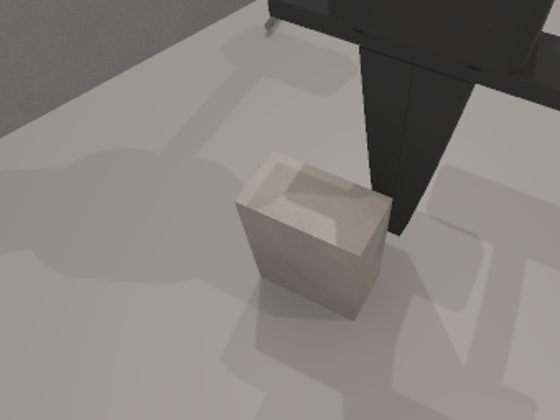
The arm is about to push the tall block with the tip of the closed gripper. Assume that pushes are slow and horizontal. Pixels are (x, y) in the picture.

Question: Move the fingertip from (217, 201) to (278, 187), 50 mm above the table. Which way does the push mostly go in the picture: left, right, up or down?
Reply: right

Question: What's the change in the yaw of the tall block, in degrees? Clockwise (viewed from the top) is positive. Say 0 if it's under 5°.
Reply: 13
